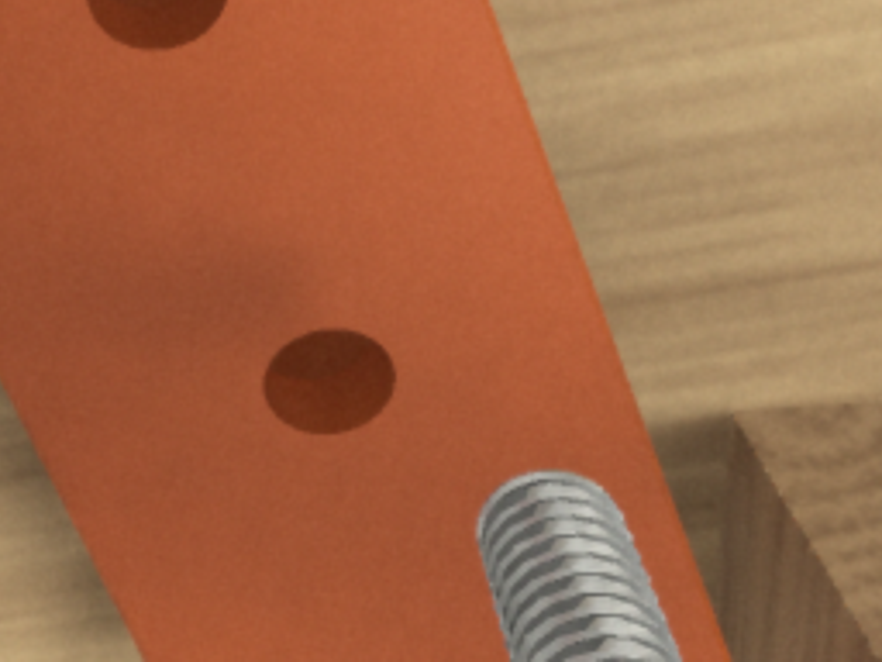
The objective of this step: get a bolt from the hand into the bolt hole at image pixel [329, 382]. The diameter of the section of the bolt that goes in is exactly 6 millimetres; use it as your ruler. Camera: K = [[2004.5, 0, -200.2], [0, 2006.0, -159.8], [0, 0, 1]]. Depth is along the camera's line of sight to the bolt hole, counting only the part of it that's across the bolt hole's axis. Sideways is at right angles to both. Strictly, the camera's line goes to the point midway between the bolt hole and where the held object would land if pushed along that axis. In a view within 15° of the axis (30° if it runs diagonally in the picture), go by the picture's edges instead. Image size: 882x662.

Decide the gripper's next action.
Tilt the bolt's back end 3 deg right and 10 deg away from the camera, pivoting on its tip. Shift the bolt 0.69 cm left and 0.57 cm away from the camera. Then push it straight in.
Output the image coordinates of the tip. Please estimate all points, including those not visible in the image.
(548, 528)
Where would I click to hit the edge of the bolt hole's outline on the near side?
(309, 332)
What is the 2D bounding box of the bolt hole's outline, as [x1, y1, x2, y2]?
[263, 328, 395, 434]
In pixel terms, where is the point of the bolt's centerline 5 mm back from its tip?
(574, 603)
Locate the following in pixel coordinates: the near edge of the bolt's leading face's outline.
(527, 468)
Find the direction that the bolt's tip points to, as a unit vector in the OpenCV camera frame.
[0.15, -0.26, 0.95]
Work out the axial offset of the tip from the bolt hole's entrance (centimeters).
1.92
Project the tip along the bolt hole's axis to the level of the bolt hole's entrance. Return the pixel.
(429, 255)
